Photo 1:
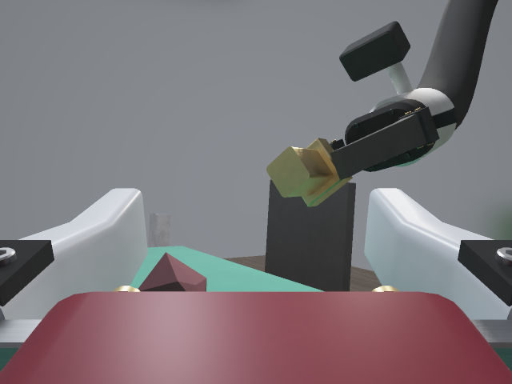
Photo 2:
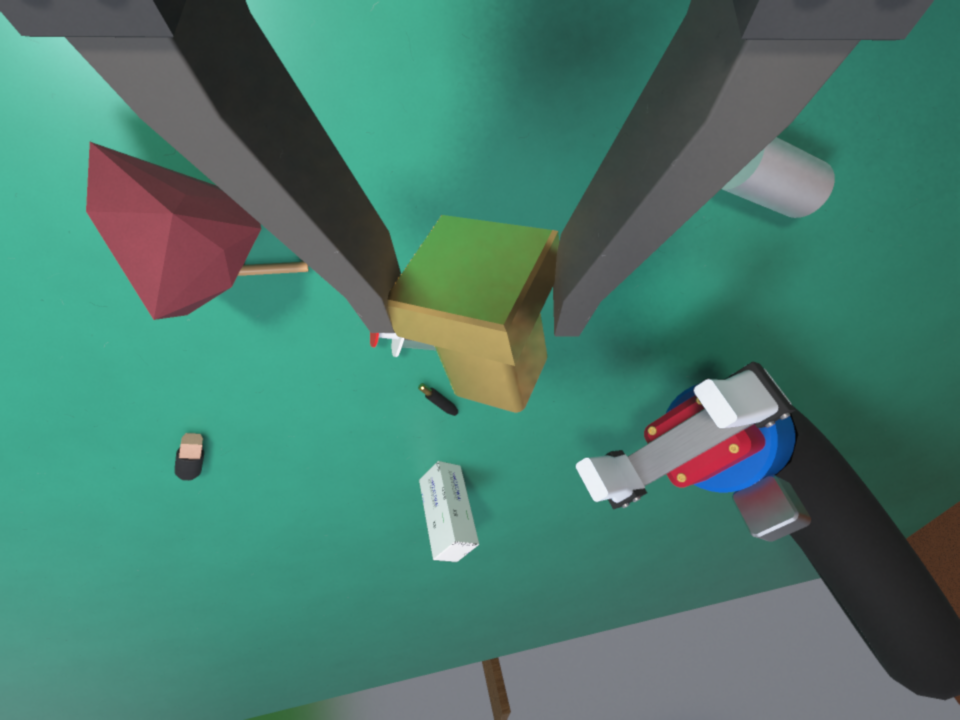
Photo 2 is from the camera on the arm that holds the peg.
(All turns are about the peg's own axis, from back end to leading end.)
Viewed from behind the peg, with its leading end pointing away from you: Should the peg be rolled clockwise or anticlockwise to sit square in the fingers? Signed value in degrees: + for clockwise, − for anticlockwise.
-23
